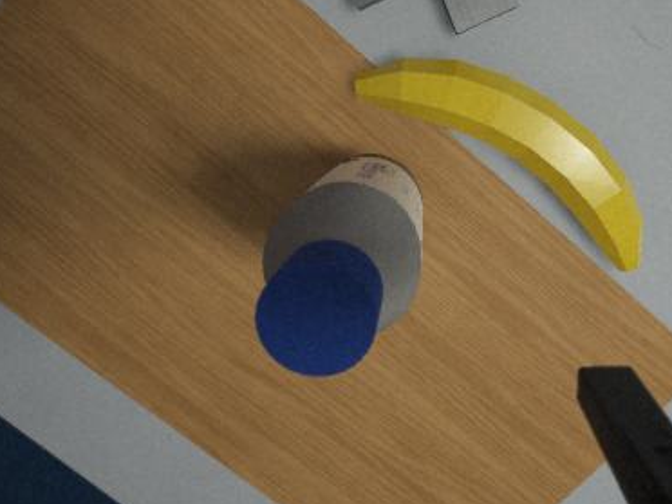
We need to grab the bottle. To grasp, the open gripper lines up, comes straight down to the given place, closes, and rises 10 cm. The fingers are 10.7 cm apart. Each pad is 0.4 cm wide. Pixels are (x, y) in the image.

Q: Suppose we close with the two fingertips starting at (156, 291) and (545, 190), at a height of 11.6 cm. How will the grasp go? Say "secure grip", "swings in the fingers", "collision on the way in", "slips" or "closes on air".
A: slips
